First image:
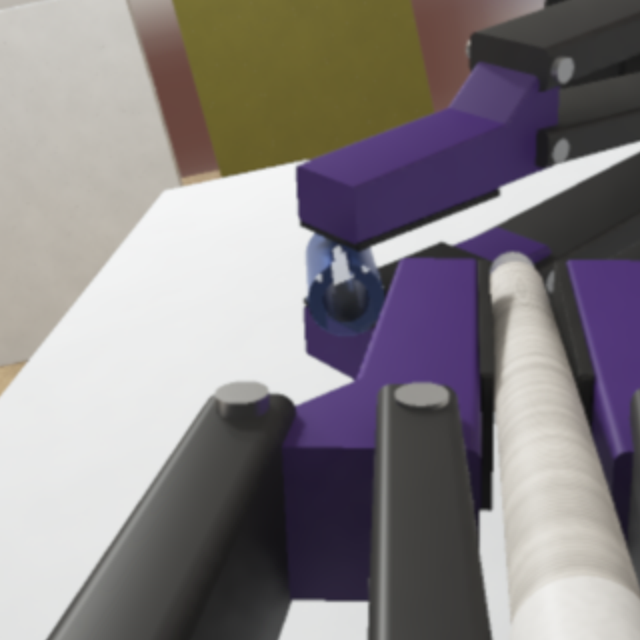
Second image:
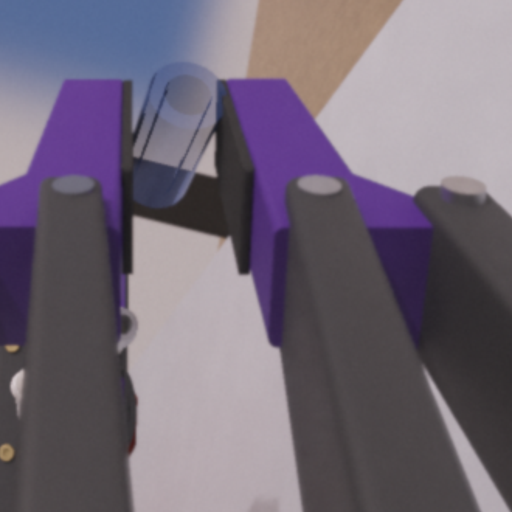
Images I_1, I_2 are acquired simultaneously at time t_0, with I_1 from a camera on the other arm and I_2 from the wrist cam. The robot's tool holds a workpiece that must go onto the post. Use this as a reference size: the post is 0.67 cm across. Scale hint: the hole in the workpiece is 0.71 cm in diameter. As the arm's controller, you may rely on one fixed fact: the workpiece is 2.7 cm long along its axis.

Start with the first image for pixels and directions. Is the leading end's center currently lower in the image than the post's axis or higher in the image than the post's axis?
Lower

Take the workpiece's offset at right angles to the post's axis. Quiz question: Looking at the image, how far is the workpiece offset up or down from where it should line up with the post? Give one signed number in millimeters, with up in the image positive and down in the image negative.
-5 mm

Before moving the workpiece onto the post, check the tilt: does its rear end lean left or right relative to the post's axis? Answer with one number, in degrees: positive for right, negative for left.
-9

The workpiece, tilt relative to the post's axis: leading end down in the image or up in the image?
Down

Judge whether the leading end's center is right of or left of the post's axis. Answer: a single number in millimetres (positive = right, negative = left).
-25
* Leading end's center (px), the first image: (346, 300)
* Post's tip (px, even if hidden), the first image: (511, 270)
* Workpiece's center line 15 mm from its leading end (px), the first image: (341, 274)
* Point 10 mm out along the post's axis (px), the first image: (509, 258)
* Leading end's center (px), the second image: (154, 177)
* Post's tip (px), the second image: (122, 324)
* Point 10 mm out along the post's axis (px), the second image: (138, 314)
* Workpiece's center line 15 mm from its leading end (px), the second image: (171, 135)
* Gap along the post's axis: 1 mm
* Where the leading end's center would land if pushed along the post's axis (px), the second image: (152, 179)
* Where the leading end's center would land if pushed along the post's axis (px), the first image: (345, 302)
